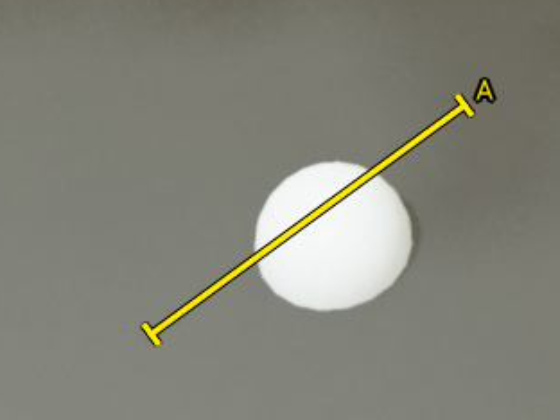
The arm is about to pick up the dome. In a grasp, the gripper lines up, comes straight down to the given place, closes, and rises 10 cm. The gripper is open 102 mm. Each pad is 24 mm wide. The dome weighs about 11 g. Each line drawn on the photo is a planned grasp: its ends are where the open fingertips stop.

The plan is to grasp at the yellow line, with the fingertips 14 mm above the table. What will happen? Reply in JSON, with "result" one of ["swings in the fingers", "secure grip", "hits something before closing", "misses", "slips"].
{"result": "slips"}
